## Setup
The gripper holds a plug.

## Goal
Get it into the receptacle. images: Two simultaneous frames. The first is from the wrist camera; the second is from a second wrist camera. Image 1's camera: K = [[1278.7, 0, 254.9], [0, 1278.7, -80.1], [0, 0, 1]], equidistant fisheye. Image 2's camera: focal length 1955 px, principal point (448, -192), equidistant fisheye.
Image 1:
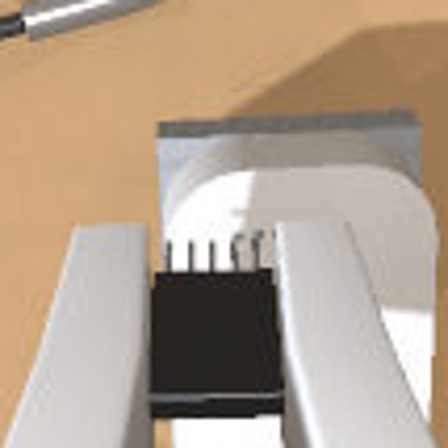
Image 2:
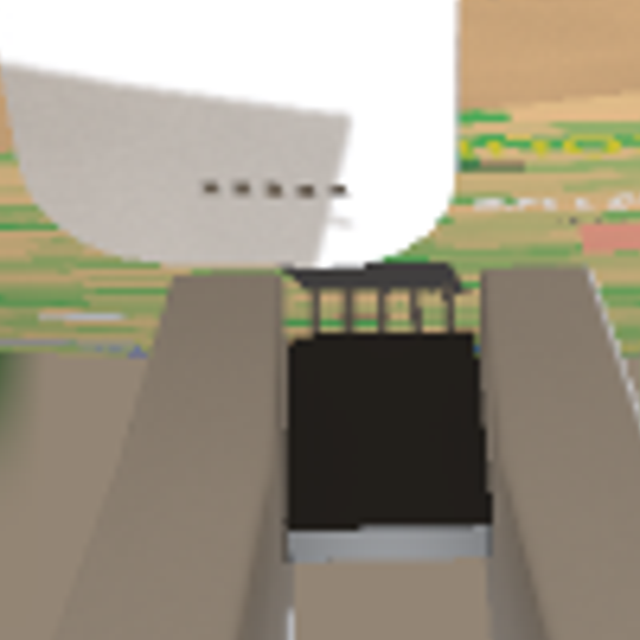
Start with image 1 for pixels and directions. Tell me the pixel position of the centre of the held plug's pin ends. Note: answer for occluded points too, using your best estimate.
(212, 242)
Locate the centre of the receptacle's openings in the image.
(278, 235)
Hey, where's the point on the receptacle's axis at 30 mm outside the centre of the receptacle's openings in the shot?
(310, 355)
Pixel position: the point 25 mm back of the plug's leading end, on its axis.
(216, 387)
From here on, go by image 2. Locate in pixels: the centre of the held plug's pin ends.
(381, 291)
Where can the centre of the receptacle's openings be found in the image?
(273, 190)
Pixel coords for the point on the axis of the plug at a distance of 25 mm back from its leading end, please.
(388, 512)
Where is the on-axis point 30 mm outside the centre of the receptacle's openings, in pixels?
(243, 498)
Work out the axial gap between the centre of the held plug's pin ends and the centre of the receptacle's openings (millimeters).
7.8 mm
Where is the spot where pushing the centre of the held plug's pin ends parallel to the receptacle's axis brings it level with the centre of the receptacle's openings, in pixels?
(384, 219)
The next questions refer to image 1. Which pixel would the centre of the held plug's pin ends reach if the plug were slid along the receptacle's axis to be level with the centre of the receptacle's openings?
(208, 216)
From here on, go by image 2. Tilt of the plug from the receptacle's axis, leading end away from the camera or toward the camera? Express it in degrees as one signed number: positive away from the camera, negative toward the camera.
12
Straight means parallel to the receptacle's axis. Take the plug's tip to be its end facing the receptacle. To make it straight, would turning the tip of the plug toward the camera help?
Yes
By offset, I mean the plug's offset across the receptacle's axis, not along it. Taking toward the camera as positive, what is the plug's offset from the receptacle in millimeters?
-2.3 mm
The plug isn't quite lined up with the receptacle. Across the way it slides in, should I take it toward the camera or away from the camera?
toward
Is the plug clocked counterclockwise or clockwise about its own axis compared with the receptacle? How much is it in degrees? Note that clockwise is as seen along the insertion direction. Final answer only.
0°
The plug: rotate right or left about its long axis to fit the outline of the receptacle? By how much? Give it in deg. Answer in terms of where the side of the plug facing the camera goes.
0°
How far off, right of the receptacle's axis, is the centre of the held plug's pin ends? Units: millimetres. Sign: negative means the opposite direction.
9.0
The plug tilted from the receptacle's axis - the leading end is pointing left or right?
Left
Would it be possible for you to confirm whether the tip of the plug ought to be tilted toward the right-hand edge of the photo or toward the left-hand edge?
It ought to be tilted toward the right-hand edge.
